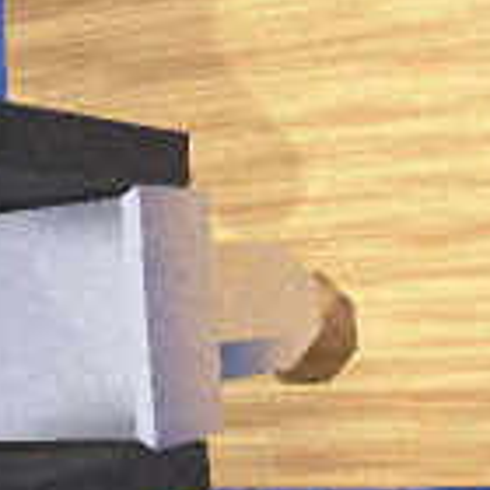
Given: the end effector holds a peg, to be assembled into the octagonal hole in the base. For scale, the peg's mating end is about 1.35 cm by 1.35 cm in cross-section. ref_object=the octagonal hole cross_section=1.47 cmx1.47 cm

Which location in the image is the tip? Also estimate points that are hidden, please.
(267, 308)
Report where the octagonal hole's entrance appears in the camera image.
(302, 328)
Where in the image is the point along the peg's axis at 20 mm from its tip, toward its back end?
(170, 315)
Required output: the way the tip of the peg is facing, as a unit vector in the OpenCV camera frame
[0.28, -0.08, 0.96]
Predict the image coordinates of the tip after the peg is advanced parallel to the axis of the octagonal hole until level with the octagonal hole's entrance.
(335, 289)
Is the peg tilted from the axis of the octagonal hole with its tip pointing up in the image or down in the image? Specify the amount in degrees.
6° down
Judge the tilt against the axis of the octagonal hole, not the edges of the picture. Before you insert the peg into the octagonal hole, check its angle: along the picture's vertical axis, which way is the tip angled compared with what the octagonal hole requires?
Down
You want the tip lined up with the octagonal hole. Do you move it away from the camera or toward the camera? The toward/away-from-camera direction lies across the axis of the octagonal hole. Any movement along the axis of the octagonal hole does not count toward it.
away
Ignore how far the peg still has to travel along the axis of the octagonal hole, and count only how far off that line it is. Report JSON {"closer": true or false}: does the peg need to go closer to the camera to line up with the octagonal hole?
{"closer": false}
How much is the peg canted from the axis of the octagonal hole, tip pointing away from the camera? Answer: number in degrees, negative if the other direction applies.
-5
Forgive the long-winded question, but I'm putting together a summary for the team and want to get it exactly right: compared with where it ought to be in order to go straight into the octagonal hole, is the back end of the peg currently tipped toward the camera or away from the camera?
Away
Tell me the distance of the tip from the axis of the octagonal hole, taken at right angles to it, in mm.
7.0
